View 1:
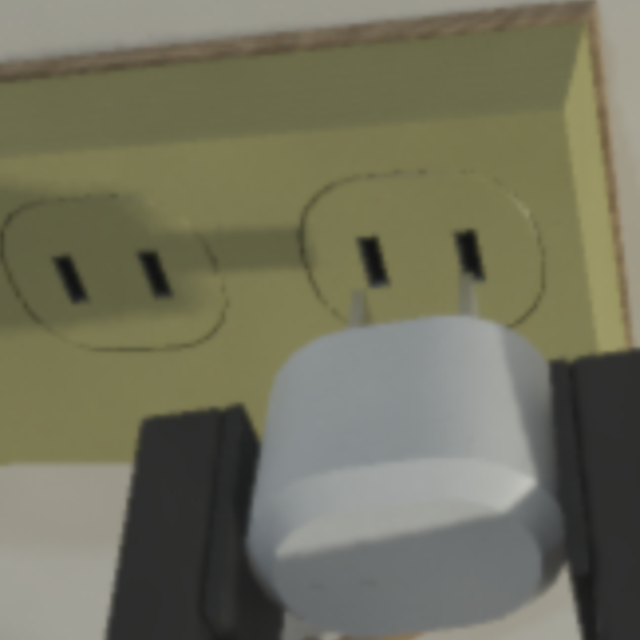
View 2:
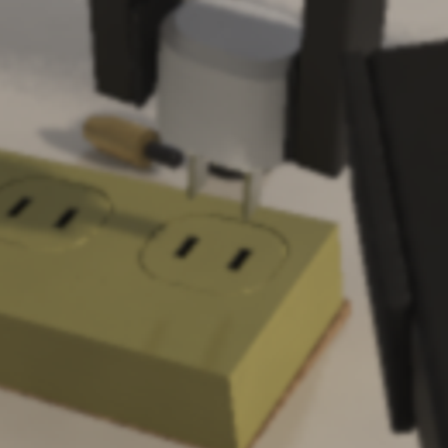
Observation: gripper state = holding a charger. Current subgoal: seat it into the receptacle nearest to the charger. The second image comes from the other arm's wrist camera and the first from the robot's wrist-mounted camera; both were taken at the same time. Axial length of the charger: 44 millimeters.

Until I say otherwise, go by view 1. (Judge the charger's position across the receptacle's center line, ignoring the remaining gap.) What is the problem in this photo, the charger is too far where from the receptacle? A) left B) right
B
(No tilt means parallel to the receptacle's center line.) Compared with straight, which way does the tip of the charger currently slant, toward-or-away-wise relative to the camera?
Away from the camera
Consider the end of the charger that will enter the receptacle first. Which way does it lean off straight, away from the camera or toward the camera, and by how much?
Away from the camera, 4.6°
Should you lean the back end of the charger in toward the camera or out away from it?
away
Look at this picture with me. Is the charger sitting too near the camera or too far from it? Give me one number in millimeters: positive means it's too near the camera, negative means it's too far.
+3.2 mm
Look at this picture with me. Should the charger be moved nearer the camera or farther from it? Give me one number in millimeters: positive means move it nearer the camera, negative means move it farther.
-3.2 mm
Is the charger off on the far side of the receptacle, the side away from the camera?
No
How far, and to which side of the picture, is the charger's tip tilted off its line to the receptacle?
9.2° to the left
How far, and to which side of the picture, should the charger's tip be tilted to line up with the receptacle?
9.2° to the right
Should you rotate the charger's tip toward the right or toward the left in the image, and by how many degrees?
Toward the right, 9.2°
